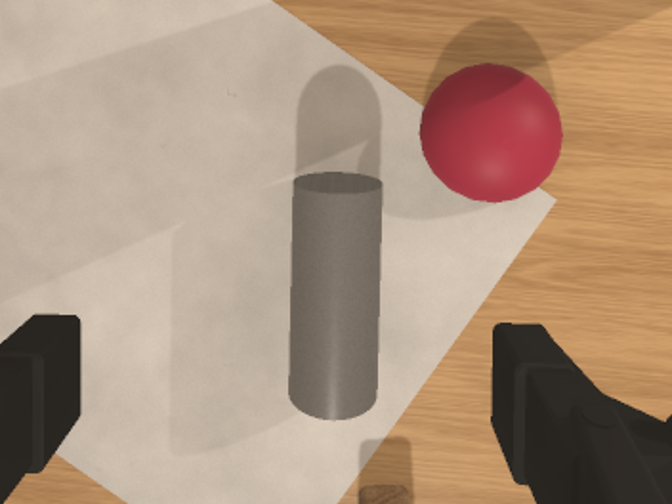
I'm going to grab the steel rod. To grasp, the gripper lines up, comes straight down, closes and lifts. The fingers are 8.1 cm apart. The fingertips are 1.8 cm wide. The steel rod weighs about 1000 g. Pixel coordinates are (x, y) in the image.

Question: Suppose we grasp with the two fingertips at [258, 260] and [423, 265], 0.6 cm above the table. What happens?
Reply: It's held firmly, and lifts cleanly.
